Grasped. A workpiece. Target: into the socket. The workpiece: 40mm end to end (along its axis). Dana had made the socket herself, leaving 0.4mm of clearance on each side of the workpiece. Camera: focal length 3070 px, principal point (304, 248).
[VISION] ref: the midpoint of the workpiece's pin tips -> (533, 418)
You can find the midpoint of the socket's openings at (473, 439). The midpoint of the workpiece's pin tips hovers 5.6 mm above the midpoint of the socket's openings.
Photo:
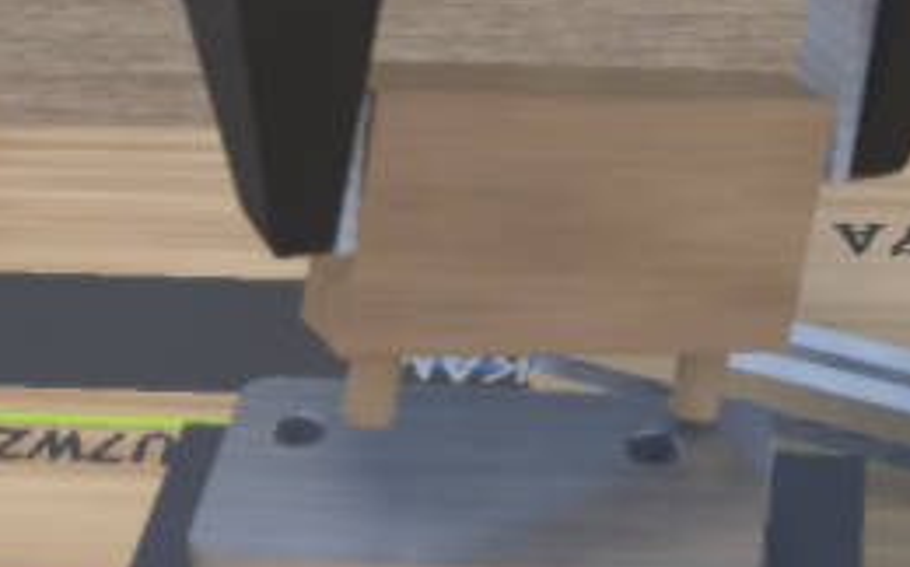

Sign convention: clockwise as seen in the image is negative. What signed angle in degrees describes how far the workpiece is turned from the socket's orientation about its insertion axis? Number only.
30
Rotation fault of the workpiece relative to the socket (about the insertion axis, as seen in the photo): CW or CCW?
CCW
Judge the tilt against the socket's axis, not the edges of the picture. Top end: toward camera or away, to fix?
toward
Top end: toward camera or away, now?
away
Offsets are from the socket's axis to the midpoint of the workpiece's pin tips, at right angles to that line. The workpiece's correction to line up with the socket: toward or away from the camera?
Away
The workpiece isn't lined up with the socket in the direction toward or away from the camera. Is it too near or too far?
Too near
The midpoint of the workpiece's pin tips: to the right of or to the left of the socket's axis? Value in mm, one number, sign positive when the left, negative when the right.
-6.9
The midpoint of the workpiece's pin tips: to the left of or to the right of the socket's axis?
Right
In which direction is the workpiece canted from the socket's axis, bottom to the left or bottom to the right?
Left
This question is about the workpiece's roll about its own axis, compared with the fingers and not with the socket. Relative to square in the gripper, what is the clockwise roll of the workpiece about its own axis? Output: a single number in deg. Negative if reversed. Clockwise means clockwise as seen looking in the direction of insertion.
0
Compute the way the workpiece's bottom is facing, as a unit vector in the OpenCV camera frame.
[-0.14, 0.94, 0.32]
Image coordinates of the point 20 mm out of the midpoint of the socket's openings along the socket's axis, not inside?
(469, 288)
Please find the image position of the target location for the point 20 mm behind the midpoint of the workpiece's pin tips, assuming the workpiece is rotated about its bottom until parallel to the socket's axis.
(530, 264)
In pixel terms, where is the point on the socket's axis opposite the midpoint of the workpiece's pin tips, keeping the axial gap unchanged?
(472, 398)
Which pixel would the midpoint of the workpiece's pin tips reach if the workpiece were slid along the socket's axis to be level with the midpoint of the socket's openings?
(534, 459)
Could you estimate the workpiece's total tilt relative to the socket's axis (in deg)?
15
